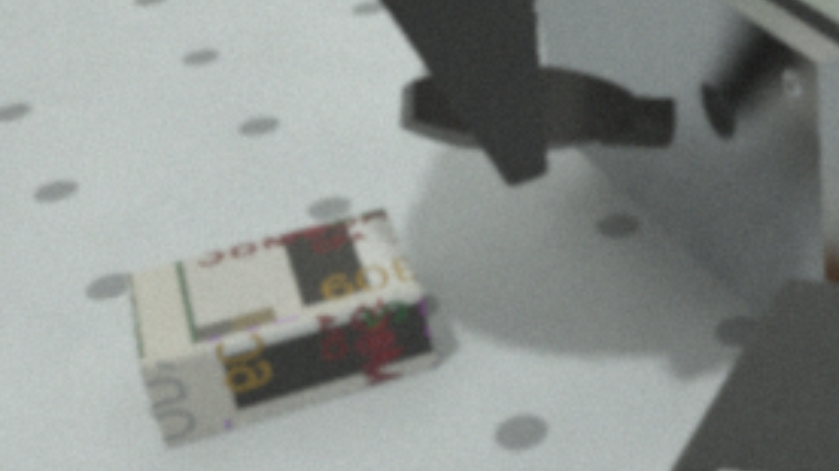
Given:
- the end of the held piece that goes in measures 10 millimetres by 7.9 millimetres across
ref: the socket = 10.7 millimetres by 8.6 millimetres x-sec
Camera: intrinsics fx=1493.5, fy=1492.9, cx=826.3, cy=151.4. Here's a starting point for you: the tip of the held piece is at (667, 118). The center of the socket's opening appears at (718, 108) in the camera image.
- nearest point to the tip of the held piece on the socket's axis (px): (693, 117)
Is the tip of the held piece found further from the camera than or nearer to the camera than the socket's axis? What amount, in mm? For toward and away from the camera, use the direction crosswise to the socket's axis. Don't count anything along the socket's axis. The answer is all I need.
further, 9.8 mm
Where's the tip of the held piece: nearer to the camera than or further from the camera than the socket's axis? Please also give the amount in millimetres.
further, 9.8 mm
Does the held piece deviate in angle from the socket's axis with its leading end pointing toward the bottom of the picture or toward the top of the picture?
down
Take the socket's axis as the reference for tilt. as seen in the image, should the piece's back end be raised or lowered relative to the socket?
it should be lowered.
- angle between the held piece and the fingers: 65°
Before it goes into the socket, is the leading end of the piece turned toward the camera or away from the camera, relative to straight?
toward
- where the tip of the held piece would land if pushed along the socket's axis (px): (691, 110)
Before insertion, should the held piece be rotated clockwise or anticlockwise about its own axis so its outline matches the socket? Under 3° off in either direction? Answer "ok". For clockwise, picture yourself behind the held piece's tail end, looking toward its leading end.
clockwise
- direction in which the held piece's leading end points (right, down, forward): [0.91, 0.04, 0.42]
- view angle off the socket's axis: 65°
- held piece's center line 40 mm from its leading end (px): (414, 104)
